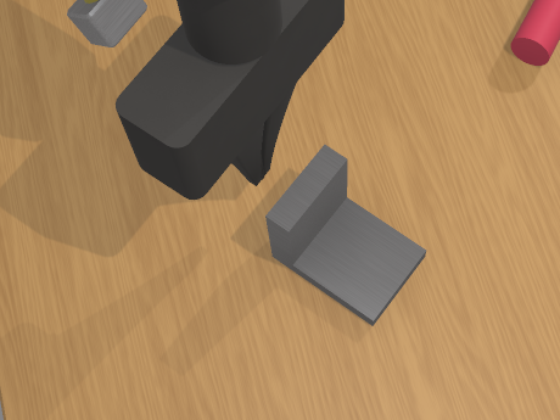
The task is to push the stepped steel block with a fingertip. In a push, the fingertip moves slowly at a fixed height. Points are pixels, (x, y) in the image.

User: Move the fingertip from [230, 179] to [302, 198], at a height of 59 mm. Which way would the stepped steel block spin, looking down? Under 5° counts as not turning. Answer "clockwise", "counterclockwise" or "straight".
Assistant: straight
